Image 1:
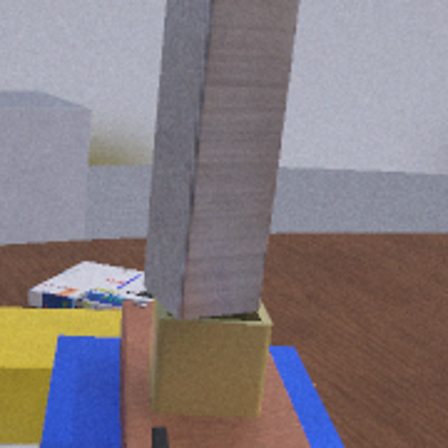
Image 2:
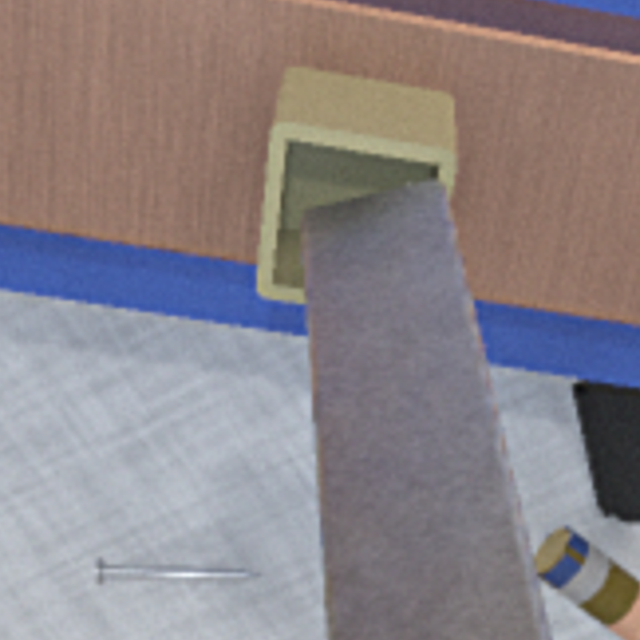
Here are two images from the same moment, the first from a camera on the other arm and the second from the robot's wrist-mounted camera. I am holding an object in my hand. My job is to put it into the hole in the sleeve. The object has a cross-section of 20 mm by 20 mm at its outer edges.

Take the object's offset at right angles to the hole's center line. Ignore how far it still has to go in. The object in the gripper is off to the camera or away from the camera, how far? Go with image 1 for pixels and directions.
To the camera, 5.5 mm.
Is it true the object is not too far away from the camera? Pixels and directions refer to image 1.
Yes
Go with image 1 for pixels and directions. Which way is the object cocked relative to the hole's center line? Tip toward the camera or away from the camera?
Away
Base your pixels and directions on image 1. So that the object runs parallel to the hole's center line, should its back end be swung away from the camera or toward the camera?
Away
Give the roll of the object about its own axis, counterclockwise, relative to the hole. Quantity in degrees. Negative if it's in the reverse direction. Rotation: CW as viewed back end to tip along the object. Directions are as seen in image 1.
21
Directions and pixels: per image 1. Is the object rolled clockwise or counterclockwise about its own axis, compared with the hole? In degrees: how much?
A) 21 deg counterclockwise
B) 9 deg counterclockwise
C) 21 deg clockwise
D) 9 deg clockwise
A
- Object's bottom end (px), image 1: (200, 297)
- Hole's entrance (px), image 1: (210, 303)
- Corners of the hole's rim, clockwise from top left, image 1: (163, 287), (248, 292), (262, 321), (168, 316)
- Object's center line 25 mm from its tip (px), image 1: (211, 188)
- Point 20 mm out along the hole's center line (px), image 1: (219, 218)
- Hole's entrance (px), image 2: (353, 226)
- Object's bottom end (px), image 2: (387, 263)
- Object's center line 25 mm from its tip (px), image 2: (400, 350)
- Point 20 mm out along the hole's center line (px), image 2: (348, 289)
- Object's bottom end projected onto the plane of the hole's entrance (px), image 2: (387, 254)
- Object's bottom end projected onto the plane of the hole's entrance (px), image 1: (199, 310)
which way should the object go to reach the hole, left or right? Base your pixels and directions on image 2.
left
